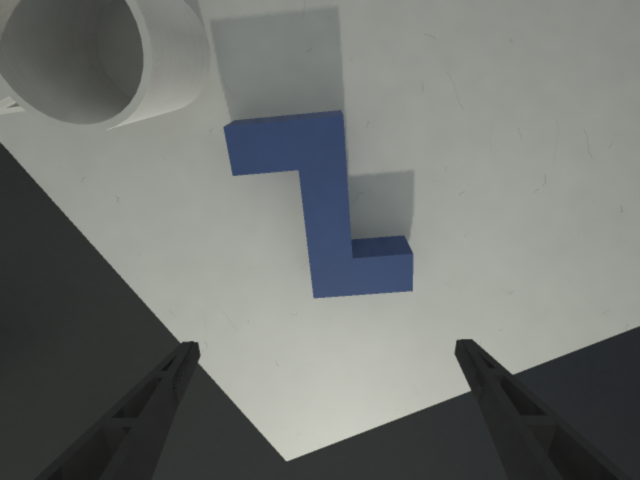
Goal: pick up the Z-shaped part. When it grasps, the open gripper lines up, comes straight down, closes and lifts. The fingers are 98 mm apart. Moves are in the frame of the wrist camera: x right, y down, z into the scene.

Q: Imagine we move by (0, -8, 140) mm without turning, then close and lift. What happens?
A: A finger hits the Z-shaped part on the way in.

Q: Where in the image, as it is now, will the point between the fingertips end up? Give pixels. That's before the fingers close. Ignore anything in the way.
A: (323, 284)

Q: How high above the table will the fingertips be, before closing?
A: 17 mm

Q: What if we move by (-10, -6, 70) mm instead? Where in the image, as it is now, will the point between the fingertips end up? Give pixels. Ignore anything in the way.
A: (306, 301)

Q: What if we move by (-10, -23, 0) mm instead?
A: (299, 287)

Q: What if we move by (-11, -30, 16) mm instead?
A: (300, 266)
